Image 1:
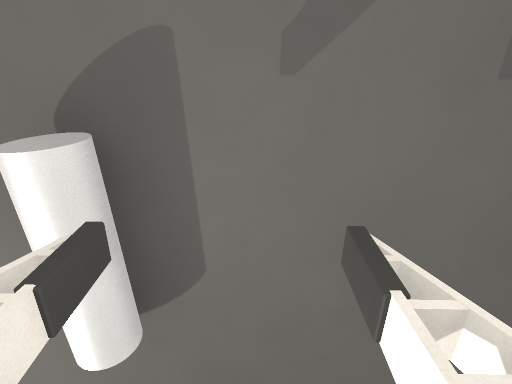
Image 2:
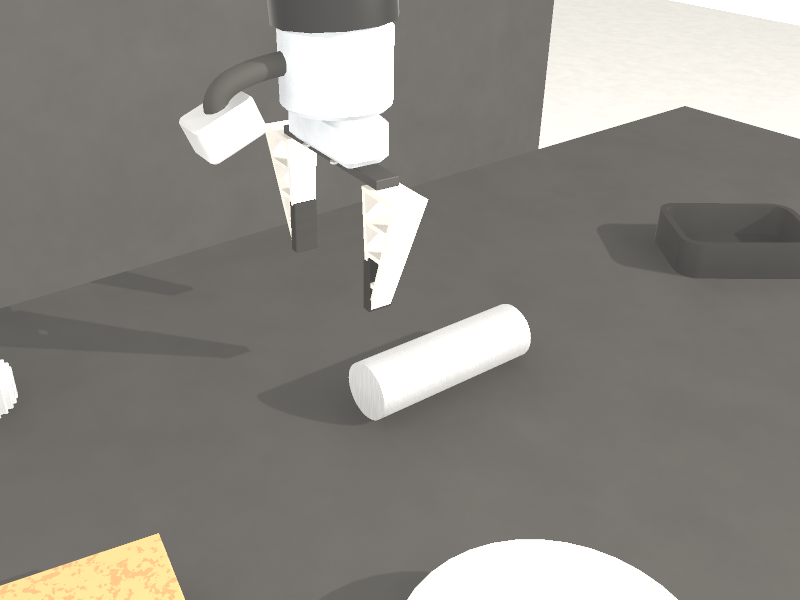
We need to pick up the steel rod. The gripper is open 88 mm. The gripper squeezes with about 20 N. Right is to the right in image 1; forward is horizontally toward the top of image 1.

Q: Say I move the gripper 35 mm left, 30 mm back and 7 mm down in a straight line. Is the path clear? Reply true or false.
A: true
